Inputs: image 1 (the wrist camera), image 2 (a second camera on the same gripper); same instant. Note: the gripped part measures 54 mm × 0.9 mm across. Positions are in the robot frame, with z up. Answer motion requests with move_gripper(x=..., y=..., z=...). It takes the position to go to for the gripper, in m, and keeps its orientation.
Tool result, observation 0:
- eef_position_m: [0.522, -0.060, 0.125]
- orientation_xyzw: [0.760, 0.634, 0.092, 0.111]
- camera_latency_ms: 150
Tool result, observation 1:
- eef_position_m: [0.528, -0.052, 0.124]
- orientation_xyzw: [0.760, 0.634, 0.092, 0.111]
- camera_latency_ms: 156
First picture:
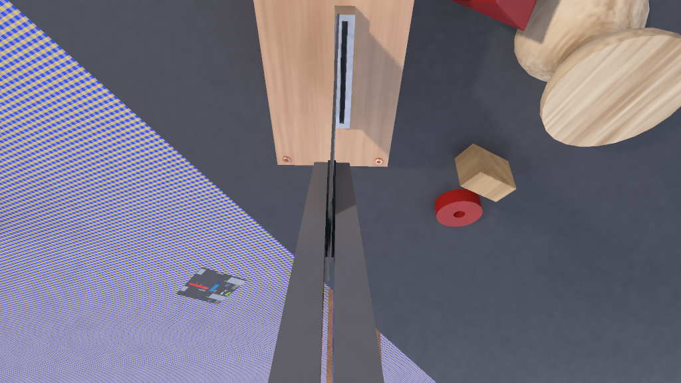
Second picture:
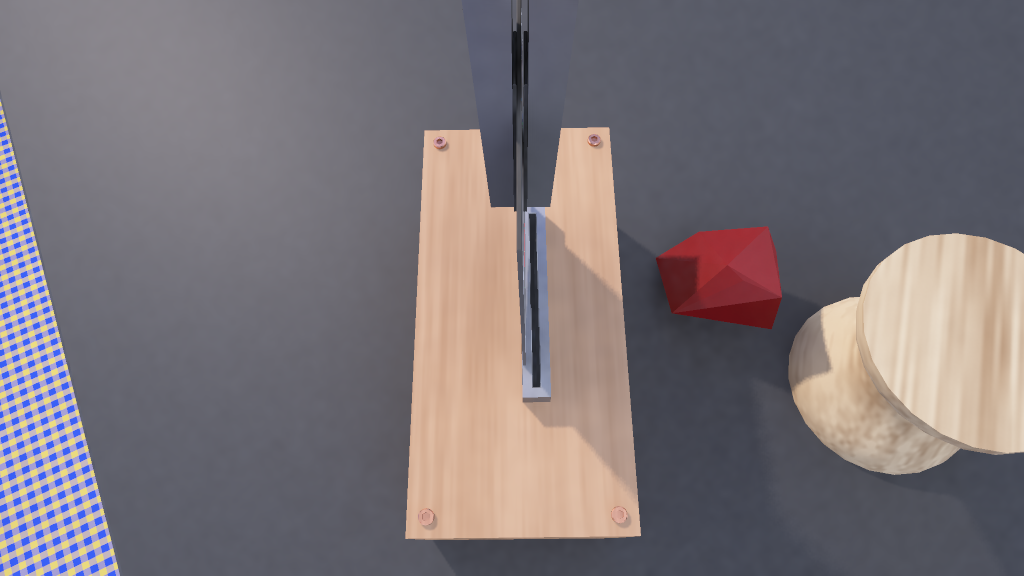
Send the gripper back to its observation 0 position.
move_gripper(x=0.522, y=-0.060, z=0.125)
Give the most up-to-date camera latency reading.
156 ms
